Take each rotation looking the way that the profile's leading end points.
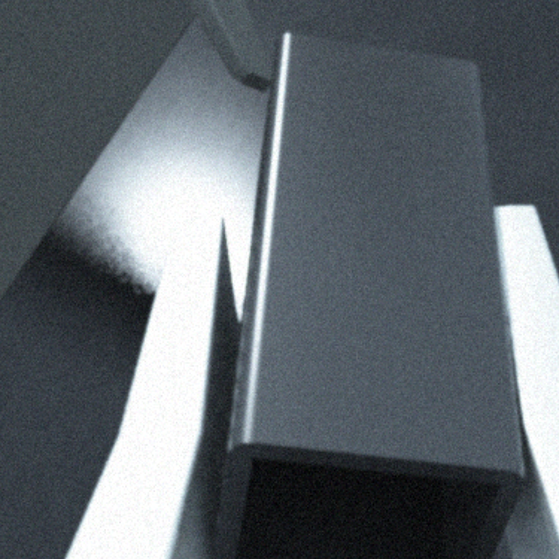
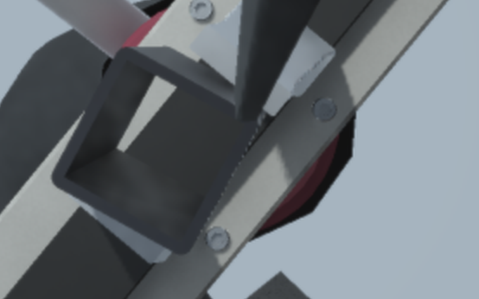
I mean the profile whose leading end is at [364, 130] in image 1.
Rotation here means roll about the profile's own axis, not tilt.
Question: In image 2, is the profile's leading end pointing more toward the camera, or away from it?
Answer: toward
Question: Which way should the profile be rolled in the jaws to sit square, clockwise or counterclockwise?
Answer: counterclockwise
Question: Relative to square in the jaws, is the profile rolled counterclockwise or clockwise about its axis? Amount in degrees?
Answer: clockwise, 11°
